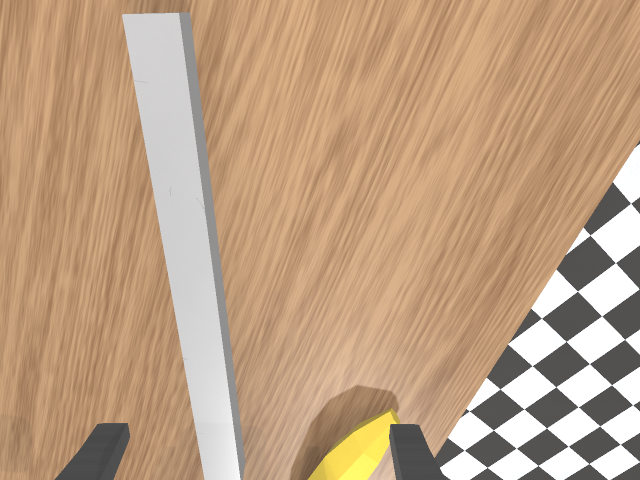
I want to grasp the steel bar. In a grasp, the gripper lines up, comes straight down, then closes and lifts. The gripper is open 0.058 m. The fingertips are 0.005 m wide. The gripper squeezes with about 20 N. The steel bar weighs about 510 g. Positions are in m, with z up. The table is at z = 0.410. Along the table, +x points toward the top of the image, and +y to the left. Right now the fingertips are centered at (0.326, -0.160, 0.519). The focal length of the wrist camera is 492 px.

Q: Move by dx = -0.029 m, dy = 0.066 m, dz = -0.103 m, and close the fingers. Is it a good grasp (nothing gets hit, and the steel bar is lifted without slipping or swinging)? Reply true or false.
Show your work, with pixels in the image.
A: Open fingertips: (66, 295) and (201, 296)
Their height above the table: 0.006 m
Way in: a finger hits the steel bar at (208, 305).
Answer: false
